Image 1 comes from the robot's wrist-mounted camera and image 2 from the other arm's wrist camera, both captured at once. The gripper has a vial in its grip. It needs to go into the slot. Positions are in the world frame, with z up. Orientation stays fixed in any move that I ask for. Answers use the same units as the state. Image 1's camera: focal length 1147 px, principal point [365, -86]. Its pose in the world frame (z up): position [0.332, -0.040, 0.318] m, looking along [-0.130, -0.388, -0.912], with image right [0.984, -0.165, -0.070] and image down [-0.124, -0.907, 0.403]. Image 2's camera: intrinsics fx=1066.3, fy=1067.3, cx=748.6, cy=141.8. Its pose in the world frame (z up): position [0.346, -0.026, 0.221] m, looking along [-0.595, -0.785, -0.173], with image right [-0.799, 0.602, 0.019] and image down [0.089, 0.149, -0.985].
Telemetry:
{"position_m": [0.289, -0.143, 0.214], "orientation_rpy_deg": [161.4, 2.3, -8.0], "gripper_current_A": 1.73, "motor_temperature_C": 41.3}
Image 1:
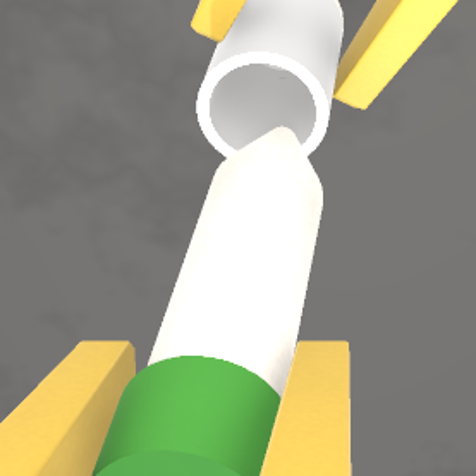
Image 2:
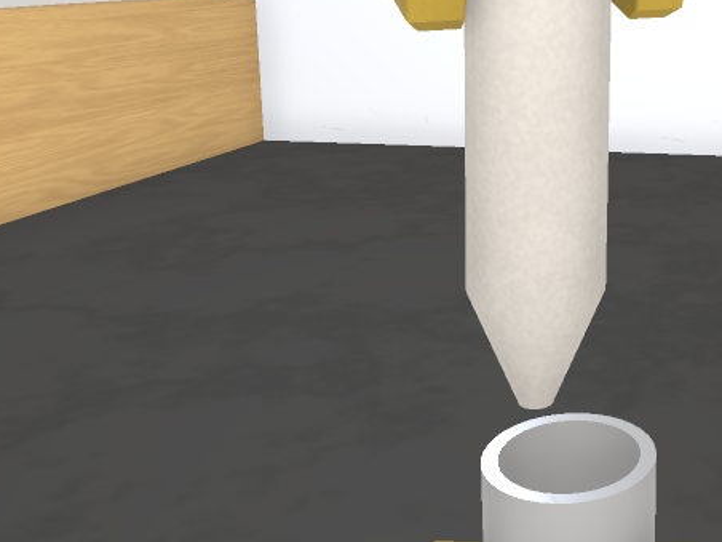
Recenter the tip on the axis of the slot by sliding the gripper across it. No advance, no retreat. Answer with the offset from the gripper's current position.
[-0.004, 0.000, 0.000]
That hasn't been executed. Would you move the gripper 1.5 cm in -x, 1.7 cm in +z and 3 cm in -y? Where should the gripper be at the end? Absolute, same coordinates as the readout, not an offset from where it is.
[0.274, -0.173, 0.231]
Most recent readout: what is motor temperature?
41.3 C
